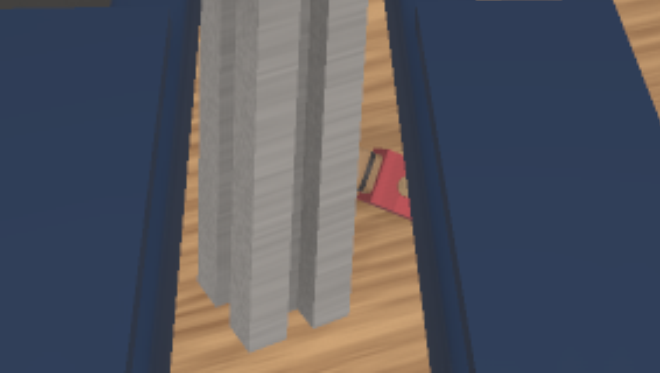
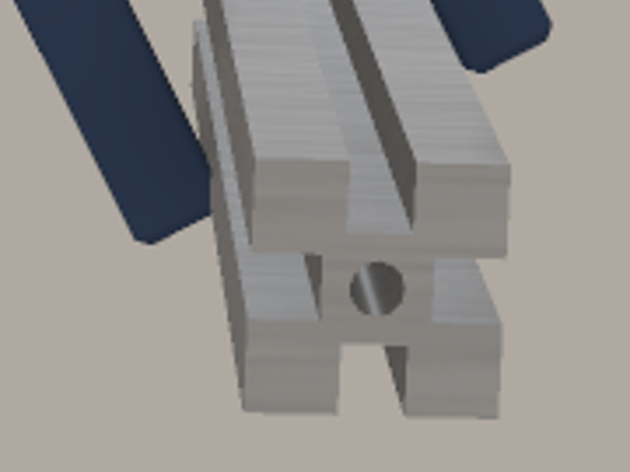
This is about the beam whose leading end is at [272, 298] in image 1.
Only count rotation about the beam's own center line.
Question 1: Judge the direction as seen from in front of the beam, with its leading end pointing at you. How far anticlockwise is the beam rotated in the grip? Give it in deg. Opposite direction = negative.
-29
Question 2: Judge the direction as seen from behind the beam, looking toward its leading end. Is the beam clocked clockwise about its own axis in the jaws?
No
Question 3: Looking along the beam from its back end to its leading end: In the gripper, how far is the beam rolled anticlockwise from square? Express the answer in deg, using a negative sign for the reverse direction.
29
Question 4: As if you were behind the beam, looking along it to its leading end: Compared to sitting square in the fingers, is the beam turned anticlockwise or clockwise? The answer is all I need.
Anticlockwise
